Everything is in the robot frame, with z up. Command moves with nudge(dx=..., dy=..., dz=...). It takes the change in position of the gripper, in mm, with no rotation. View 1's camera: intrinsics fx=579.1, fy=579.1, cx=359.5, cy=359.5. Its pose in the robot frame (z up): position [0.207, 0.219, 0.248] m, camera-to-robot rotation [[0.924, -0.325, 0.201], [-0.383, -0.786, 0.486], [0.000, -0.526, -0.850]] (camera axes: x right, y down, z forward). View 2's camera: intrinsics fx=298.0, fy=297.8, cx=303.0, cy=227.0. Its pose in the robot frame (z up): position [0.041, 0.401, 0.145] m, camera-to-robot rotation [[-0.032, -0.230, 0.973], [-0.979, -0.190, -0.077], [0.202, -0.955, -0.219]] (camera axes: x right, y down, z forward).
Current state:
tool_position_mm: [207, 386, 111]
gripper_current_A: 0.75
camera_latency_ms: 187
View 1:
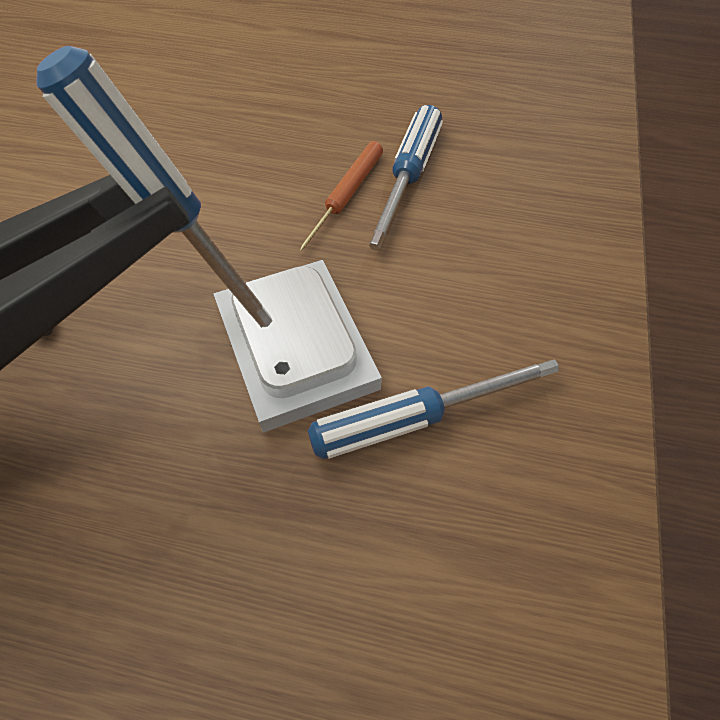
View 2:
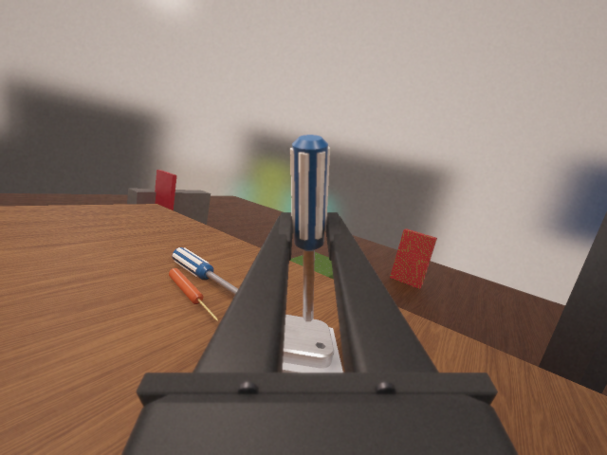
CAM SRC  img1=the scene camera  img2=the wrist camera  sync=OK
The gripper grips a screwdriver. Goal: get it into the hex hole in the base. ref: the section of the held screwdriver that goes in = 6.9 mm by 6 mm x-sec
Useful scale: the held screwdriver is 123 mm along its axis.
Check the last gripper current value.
0.75 A

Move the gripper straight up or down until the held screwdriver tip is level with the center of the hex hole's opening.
nudge(dx=0, dy=0, dz=-19)

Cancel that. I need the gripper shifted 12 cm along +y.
nudge(dx=0, dy=120, dz=0)
